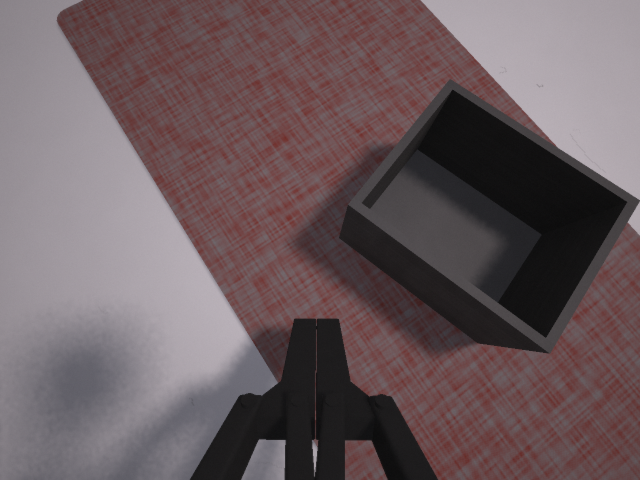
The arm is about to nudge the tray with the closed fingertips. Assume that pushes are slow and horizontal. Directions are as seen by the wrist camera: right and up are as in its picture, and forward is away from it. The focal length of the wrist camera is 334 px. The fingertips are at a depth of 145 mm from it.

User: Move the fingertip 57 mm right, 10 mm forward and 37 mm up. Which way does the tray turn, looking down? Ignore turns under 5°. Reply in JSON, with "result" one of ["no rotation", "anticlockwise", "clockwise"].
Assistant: {"result": "no rotation"}

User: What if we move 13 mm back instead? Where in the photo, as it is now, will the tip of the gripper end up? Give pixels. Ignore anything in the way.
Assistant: (316, 336)

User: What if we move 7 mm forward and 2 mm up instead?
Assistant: (316, 320)

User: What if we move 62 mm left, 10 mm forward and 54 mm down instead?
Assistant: (183, 438)

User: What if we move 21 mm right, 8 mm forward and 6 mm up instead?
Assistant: (361, 310)

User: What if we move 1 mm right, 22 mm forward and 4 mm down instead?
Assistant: (318, 324)

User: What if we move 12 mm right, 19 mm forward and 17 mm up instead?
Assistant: (341, 283)

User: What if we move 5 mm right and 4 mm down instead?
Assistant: (329, 336)
